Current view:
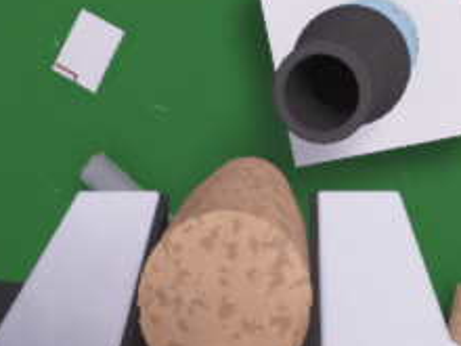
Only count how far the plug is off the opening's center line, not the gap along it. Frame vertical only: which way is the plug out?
Toward the bottom

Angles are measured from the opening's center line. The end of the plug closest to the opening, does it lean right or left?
It leans left.
